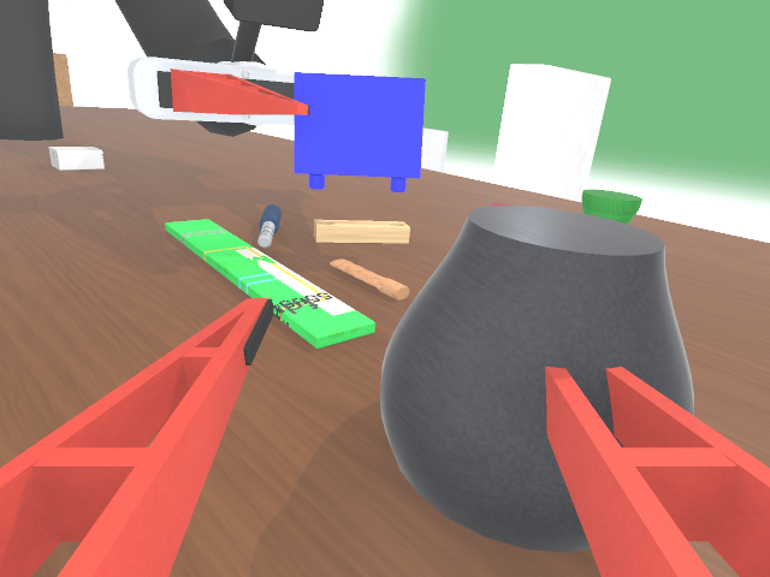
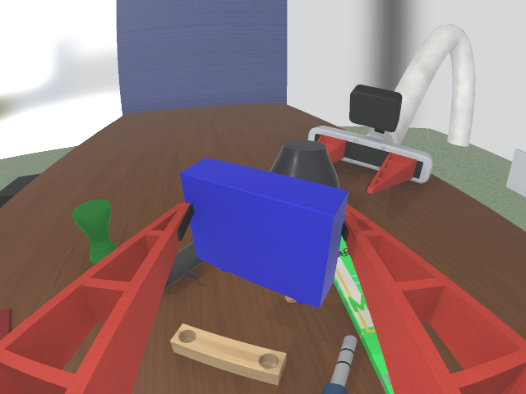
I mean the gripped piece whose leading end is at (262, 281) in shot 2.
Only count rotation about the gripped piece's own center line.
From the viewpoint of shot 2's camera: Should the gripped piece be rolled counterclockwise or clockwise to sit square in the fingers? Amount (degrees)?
counterclockwise, 30°

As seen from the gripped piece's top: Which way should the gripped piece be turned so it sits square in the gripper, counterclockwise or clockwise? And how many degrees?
counterclockwise, 30°

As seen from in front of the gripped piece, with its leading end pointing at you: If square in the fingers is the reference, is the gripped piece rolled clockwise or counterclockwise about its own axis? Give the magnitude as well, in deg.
counterclockwise, 30°

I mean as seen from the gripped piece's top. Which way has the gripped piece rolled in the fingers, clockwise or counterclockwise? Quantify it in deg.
clockwise, 30°
